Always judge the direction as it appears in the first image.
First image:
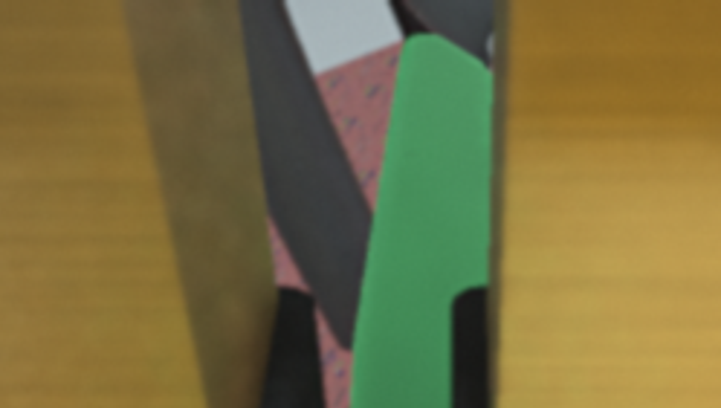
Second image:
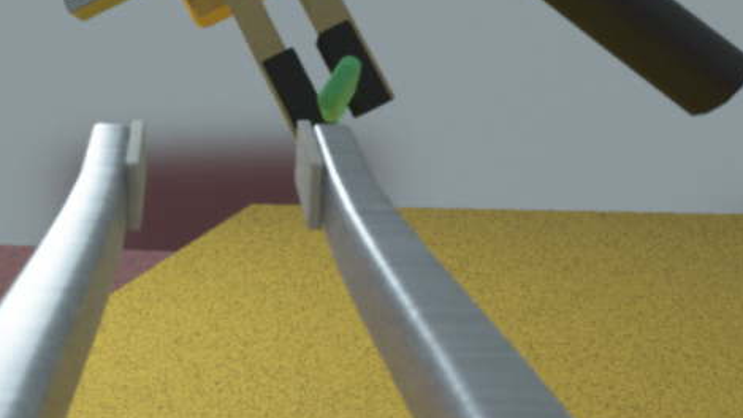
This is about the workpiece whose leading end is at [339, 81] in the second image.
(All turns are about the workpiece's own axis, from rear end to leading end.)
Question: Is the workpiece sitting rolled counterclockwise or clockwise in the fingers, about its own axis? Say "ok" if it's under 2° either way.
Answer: clockwise

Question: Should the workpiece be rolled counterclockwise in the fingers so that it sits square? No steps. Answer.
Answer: yes
